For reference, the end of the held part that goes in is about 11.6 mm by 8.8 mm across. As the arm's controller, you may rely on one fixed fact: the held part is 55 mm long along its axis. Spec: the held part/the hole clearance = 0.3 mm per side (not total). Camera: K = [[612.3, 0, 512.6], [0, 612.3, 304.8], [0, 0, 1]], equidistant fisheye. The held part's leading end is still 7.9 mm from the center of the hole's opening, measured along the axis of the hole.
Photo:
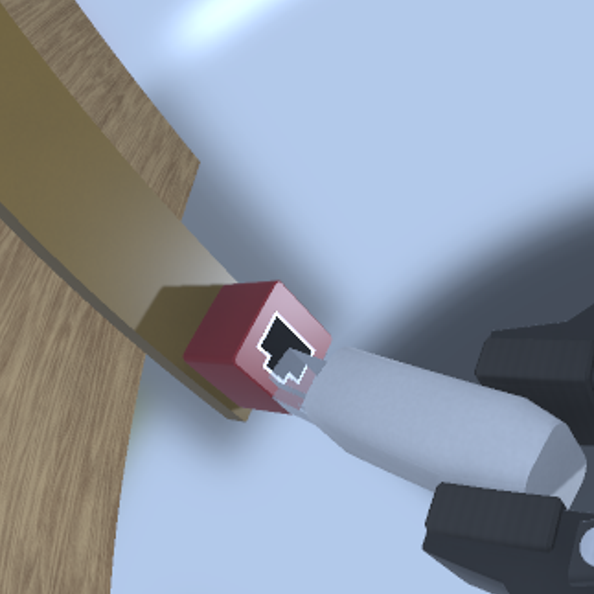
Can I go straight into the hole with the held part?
No. Tilt the held part's back end 11 degrees toward the top of the picture and 6 degrees away from the viewer, pivoting on its tip. Shift the held part 5.8 mm toward the top of the picture and 4.5 mm away from the viewer. Then push it straight in.
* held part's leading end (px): (296, 380)
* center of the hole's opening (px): (287, 348)
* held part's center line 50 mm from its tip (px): (525, 466)
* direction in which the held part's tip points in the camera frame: [-0.82, -0.15, 0.55]
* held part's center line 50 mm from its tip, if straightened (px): (552, 396)
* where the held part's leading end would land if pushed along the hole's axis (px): (268, 377)
